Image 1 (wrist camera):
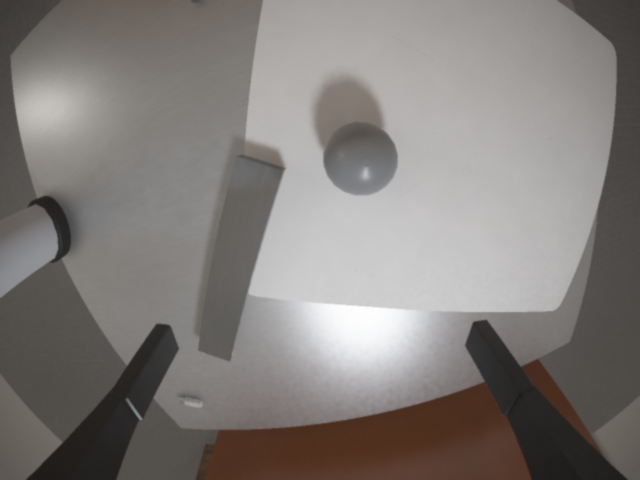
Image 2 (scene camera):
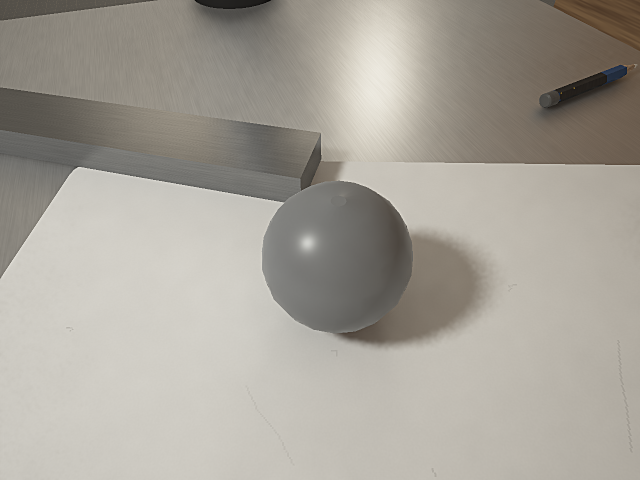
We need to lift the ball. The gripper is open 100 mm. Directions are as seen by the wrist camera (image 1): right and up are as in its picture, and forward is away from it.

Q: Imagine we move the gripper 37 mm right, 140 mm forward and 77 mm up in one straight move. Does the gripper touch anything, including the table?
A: No.

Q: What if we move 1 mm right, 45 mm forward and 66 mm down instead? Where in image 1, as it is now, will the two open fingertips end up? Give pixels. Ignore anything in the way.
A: (231, 420) and (413, 418)

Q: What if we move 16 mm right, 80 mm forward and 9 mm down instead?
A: (264, 310) and (428, 305)

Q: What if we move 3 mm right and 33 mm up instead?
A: (176, 241) and (479, 237)

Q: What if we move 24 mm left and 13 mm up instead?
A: (119, 295) and (405, 301)
